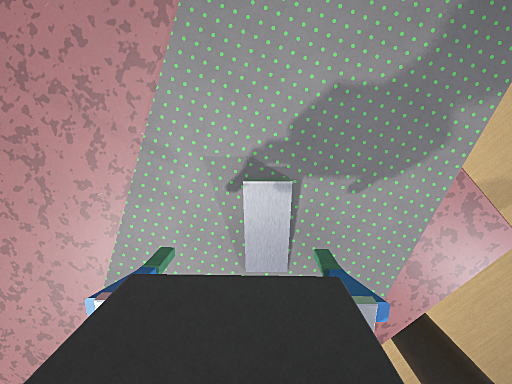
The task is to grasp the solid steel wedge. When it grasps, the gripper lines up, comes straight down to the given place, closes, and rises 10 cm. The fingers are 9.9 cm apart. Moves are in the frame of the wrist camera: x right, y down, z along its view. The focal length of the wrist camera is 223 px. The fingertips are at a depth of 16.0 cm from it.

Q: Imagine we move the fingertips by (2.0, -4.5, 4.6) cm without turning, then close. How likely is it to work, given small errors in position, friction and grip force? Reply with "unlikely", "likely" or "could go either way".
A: likely

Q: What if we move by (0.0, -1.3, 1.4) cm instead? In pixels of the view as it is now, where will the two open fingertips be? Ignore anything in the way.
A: (181, 229) and (308, 231)

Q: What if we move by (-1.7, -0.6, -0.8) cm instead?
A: (145, 246) and (291, 248)

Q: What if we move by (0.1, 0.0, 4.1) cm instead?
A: (193, 239) and (303, 240)

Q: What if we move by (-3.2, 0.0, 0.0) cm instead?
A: (131, 251) and (269, 253)

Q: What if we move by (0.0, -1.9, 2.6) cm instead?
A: (186, 221) and (305, 222)

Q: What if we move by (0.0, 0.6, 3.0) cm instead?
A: (187, 249) and (304, 251)

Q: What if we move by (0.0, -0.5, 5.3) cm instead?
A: (195, 231) and (299, 232)

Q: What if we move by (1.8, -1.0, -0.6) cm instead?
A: (198, 239) and (342, 241)
